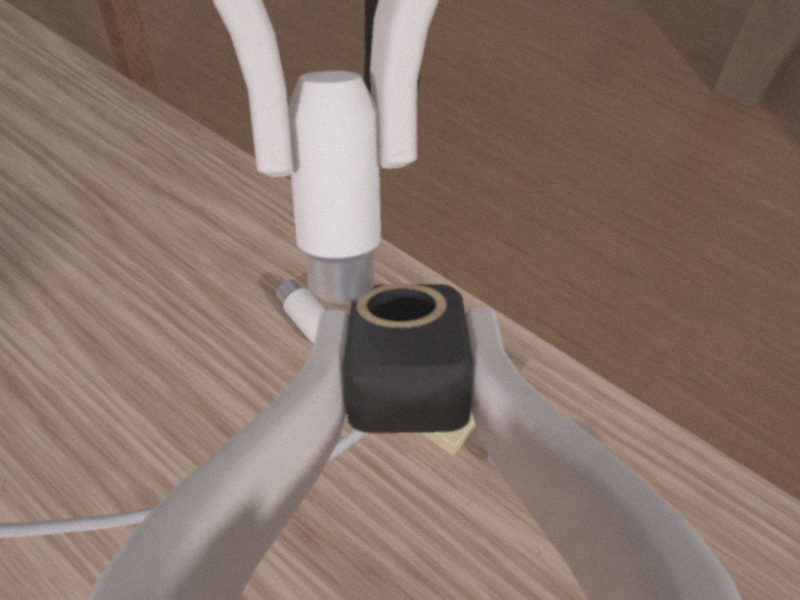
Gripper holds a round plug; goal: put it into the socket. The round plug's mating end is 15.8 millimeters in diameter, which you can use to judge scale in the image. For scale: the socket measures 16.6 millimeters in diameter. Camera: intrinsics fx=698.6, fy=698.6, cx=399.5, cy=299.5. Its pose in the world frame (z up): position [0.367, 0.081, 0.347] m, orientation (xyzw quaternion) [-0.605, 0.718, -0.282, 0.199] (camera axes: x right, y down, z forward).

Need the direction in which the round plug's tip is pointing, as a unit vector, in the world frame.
[-0.36, 0.01, -0.93]
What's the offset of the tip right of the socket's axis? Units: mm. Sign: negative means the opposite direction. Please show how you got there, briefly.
Tip at (341, 292), socket at (401, 304)
Gap along the axis ≈ 0.2 mm
Pushed straight in, it lands at (341, 293)
Its miss has a component of 59.0 px left
Scale that way ≈ 4.19 px/mm
Offset = 59.0 / 4.19 = 14.1 mm
Answer: -14.1
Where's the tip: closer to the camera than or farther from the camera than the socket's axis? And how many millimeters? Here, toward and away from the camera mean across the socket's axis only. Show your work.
Tip at (341, 292), socket at (401, 304)
Gap along the axis ≈ 0.2 mm
Pushed straight in, it lands at (341, 293)
Its miss has a component of 13.4 px farther from the camera
Scale that way ≈ 2.0 px/mm
Offset = 13.4 / 2.0 = 6.7 mm
Answer: 6.7 mm farther
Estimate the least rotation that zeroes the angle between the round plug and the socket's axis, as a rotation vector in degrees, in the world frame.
[0, 0, 0]
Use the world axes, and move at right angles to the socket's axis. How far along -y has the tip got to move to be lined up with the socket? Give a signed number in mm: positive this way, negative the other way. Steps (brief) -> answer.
Move right ≈ 14.1 mm, along [-0.13, -0.99, 0.05]
Move farther from the camera ≈ -6.7 mm, along [0.92, -0.14, -0.36]
y: 14.1 × -0.99 + -6.7 × -0.14 = -13.0 mm
Answer: 13.0
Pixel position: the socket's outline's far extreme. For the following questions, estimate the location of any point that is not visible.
(399, 288)
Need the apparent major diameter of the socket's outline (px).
70
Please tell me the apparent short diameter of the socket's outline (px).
34
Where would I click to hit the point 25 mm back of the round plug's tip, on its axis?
(336, 194)
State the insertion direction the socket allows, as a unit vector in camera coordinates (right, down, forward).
[0.02, 0.88, 0.48]
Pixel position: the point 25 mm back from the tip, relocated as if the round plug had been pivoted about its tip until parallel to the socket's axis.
(335, 194)
